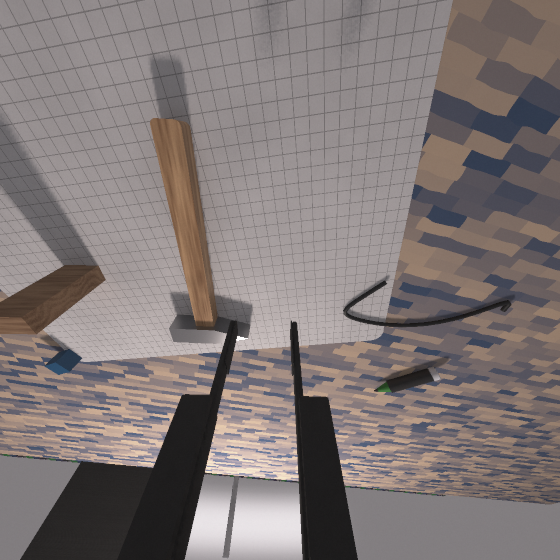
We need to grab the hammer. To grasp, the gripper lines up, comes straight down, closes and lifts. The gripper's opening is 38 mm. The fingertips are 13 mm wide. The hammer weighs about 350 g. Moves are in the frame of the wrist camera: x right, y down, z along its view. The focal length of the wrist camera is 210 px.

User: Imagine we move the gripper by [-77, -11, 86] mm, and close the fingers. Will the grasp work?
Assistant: Yes.
